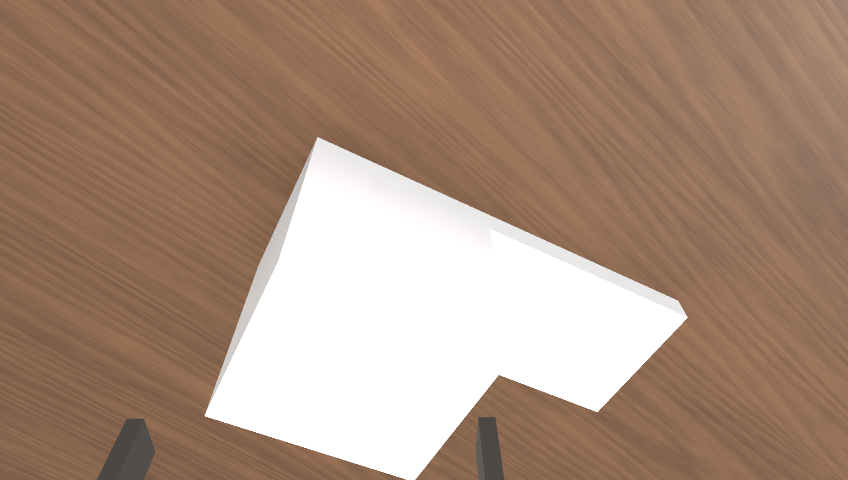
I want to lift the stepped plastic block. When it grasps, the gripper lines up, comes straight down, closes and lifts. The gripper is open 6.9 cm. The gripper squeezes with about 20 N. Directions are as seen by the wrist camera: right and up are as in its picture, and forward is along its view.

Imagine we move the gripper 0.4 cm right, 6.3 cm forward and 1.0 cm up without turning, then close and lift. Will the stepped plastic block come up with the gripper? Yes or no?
No

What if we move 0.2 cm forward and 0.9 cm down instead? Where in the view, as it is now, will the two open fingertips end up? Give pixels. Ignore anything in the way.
(155, 471) and (475, 470)

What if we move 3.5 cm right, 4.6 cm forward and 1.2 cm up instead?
(343, 342) and (583, 341)
